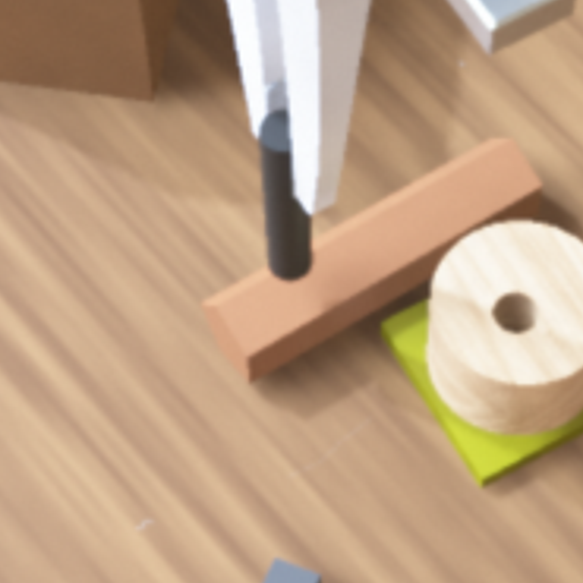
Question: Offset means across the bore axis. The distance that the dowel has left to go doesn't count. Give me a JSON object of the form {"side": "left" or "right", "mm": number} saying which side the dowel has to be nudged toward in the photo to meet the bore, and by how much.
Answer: {"side": "right", "mm": 41.6}
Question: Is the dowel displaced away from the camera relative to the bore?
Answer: Yes
